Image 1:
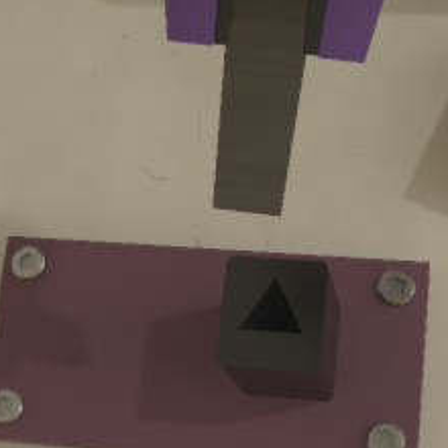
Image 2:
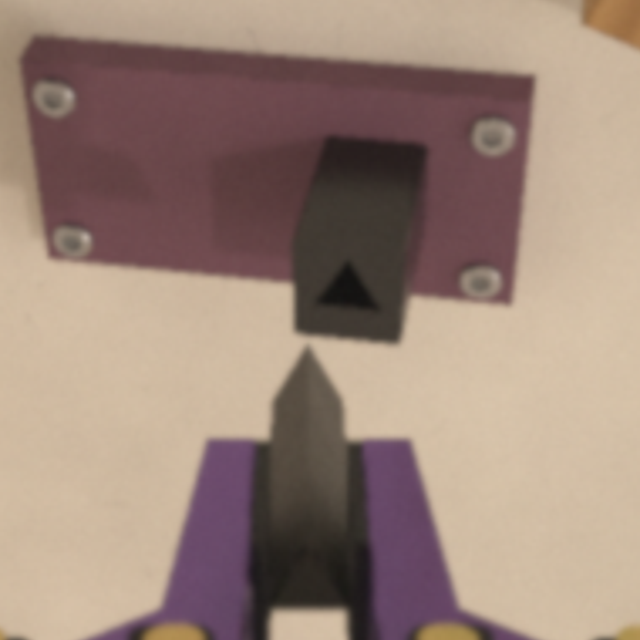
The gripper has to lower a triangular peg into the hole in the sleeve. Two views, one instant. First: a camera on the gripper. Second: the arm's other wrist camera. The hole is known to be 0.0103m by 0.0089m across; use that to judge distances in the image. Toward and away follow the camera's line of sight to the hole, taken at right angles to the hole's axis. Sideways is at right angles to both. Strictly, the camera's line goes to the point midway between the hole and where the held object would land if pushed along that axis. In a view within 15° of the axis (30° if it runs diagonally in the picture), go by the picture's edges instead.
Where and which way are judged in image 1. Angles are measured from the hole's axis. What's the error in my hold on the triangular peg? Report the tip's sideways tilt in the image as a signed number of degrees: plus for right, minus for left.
-18°
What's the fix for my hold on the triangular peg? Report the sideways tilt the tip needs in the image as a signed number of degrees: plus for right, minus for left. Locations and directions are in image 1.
18°
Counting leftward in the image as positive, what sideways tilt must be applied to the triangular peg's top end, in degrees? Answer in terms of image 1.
18°
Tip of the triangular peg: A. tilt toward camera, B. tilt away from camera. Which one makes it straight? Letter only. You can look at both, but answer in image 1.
B
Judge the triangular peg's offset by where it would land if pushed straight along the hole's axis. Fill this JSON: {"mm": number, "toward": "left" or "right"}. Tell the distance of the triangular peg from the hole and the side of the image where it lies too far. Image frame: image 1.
{"mm": 4, "toward": "right"}
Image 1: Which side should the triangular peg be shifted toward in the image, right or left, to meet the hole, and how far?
Left, 4 mm
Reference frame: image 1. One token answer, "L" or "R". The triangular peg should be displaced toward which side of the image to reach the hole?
L
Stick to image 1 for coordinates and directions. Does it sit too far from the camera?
Yes.
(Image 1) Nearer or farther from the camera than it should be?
farther
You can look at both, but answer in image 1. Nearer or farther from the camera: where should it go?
nearer
